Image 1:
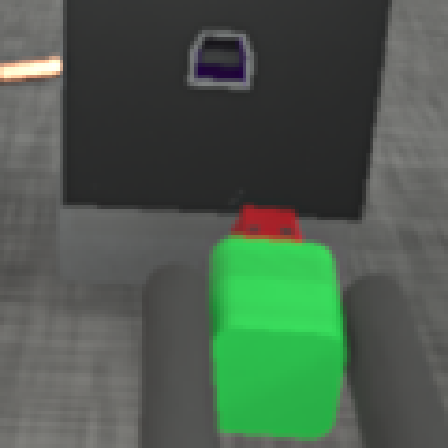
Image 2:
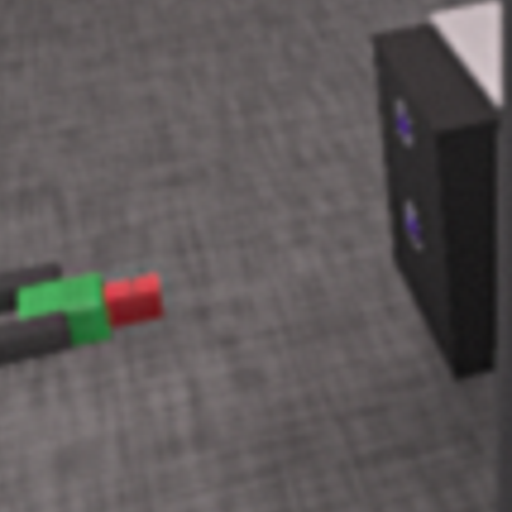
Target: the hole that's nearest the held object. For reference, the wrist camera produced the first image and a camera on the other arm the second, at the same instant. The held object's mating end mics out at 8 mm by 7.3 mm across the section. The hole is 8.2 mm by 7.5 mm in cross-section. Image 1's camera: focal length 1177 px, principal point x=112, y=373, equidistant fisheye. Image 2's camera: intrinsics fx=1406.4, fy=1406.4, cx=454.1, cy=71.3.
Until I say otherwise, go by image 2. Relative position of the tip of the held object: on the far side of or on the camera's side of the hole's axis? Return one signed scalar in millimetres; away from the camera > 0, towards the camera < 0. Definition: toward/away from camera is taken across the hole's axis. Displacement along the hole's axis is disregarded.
-0.8
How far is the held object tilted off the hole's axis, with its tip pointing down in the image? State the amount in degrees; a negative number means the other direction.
1
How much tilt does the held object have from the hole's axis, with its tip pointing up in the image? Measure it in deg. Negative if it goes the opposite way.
-1
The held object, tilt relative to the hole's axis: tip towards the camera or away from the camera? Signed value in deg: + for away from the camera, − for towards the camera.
-3
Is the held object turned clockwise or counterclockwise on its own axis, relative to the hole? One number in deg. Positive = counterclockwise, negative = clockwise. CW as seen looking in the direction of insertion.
0
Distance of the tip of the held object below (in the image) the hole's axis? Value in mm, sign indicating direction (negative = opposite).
2.6
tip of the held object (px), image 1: x=265, y=237
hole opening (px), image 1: x=221, y=59
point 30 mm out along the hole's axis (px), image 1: x=232, y=126
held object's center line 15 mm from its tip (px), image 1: x=269, y=303
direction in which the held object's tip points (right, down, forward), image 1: [0.08, -0.55, 0.83]
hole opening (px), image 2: x=413, y=224
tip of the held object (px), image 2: x=161, y=294
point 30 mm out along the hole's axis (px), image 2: x=288, y=252
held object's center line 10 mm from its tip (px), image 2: x=116, y=303
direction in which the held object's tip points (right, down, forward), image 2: [0.96, -0.18, 0.20]
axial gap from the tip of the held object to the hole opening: 59.8 mm
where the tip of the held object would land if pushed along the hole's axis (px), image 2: x=416, y=234
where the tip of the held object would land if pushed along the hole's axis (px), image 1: x=233, y=70
